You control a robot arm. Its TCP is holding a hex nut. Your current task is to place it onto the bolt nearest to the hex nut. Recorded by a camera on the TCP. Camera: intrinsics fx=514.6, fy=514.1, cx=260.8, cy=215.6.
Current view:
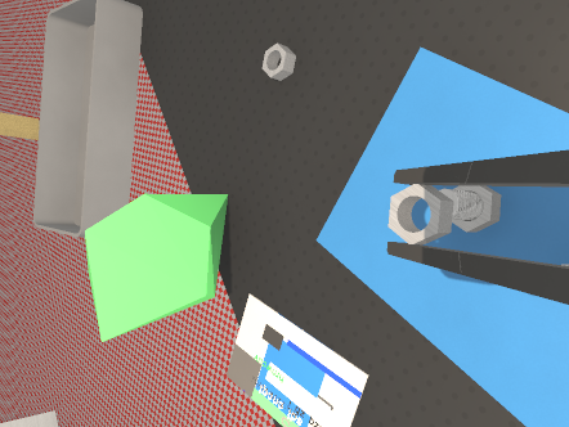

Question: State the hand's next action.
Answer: Move the hex nut 4 mm up in the image and 2 mm away from the camera. Then slide it straight on.
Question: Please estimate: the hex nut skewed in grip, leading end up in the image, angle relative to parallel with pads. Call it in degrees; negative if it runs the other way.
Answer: +2.4
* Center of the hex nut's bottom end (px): (427, 214)
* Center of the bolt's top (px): (444, 203)
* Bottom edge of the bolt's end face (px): (442, 217)
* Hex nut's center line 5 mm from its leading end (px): (419, 214)
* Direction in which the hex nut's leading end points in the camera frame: [0.71, 0.01, 0.70]
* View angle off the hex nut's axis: 27.6°
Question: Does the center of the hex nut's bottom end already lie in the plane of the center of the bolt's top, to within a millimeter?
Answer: No
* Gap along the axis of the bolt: 14 mm
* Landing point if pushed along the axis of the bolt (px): (448, 216)
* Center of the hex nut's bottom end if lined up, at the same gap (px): (422, 200)
